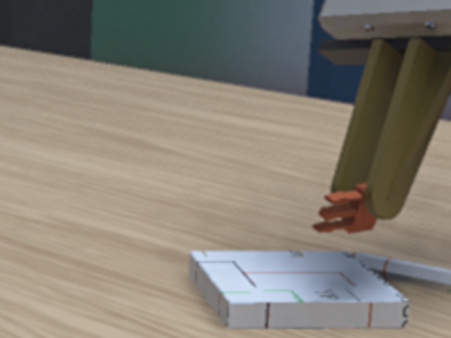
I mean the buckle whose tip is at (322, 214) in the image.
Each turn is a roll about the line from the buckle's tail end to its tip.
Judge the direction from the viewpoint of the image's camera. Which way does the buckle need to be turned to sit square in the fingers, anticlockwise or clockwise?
Anticlockwise
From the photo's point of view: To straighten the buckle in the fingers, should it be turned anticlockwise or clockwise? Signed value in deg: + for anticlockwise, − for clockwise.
29.7
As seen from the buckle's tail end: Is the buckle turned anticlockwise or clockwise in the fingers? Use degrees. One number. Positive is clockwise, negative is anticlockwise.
-29.7
